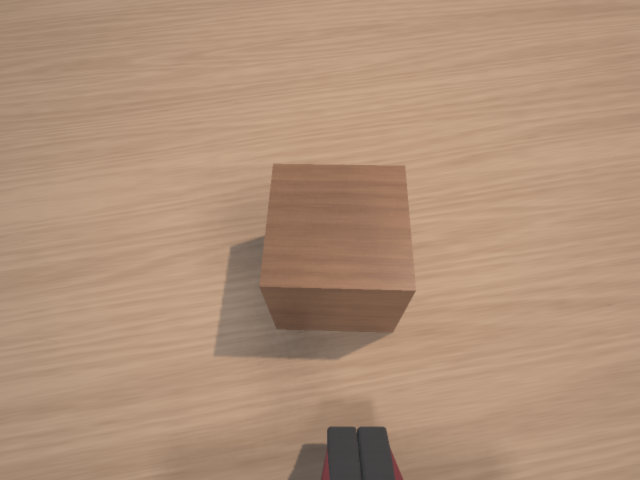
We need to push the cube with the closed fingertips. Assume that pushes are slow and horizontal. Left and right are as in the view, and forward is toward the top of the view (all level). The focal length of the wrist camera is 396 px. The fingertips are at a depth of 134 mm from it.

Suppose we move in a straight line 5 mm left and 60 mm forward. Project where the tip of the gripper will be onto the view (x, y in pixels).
[336, 276]

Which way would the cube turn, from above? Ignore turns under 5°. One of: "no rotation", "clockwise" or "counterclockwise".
no rotation
